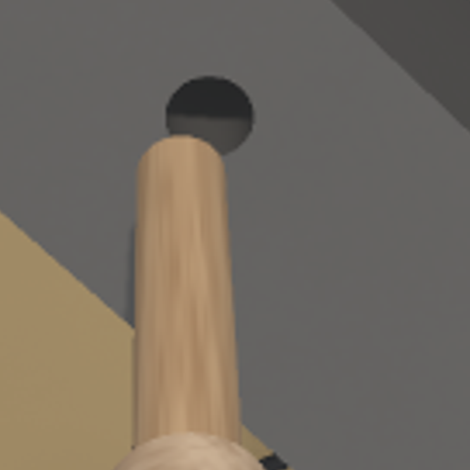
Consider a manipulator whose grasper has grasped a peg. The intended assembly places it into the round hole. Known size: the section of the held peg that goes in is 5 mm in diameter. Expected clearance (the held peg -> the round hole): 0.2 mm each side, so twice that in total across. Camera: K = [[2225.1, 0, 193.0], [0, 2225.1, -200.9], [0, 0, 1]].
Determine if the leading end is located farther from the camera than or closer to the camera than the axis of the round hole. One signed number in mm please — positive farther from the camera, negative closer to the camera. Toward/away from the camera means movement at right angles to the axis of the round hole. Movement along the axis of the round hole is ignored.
-0.7
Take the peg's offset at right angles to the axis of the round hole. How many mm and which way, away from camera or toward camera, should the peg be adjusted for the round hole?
0.7 mm away from the camera.
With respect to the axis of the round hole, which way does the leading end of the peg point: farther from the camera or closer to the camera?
Closer
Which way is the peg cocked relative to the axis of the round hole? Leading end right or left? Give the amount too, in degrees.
1° left
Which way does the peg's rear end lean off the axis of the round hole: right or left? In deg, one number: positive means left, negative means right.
-1
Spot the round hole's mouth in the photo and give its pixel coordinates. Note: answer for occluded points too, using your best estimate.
(209, 117)
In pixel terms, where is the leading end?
(181, 175)
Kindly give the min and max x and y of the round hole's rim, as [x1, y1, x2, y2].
[165, 76, 253, 157]
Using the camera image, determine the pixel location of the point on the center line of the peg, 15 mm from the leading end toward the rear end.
(184, 324)
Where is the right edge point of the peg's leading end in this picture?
(225, 175)
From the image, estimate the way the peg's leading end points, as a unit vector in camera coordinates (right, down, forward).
[-0.02, -0.33, 0.94]
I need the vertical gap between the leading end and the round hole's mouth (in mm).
9.1
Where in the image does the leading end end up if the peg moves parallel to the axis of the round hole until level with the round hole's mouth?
(181, 106)
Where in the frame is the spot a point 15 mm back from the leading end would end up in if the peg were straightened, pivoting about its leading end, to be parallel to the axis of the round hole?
(179, 315)
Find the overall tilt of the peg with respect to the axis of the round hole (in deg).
2
